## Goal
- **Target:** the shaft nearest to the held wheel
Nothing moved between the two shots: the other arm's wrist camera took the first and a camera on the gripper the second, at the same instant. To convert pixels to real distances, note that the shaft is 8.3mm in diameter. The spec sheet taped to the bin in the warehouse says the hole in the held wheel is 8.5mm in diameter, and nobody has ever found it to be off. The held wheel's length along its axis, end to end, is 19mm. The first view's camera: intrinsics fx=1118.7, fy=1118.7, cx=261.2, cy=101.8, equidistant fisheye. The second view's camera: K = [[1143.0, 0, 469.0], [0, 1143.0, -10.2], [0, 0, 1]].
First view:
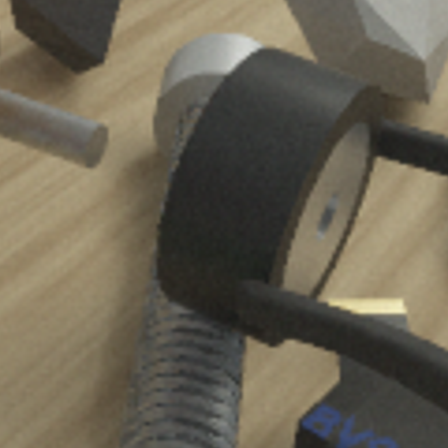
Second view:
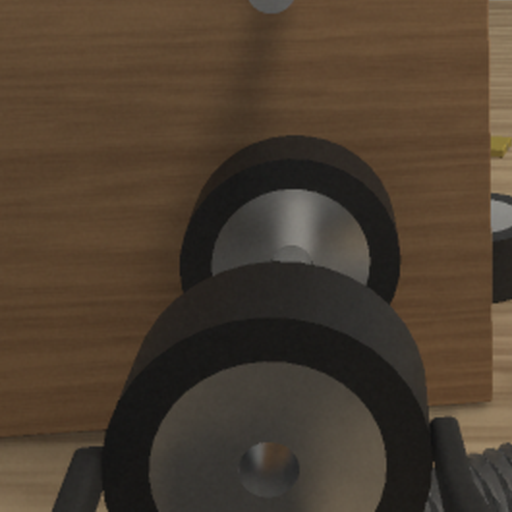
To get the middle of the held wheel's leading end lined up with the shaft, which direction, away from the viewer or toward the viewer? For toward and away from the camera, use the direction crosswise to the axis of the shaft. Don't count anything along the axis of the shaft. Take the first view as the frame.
Away

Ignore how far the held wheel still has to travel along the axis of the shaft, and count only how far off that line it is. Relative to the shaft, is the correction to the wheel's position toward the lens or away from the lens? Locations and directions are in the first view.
Away from the lens

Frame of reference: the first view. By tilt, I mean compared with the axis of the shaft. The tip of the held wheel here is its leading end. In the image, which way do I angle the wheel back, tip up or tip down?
Tip down

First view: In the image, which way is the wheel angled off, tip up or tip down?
Tip up

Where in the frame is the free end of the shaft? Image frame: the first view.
(96, 146)

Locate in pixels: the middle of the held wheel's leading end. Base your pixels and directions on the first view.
(223, 174)

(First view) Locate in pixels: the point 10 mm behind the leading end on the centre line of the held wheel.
(277, 196)

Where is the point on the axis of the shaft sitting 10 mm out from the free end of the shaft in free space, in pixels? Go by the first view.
(146, 163)

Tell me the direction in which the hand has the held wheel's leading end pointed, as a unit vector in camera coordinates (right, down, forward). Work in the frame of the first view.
[-0.89, -0.34, 0.31]

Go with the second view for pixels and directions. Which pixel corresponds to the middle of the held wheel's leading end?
(279, 396)

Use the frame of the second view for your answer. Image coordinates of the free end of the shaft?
(284, 344)

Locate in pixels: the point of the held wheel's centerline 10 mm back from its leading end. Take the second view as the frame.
(274, 433)

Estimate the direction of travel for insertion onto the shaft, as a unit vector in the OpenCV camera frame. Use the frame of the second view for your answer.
[-0.12, -0.14, 0.98]

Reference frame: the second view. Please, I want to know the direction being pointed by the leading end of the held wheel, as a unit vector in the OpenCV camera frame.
[-0.08, -0.19, 0.98]

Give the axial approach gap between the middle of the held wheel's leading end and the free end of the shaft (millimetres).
24.4 mm

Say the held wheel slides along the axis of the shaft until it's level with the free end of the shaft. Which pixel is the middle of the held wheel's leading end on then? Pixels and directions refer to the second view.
(285, 328)

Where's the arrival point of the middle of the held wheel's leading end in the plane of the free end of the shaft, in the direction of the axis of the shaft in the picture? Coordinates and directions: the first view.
(97, 132)

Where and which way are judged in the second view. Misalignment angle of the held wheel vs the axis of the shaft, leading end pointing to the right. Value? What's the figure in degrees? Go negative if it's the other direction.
2

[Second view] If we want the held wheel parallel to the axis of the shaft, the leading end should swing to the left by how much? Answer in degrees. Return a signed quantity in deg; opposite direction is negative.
2

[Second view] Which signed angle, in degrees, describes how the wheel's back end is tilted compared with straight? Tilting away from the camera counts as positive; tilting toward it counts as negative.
+3°

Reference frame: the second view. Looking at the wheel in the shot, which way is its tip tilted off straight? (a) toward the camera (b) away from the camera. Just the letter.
a
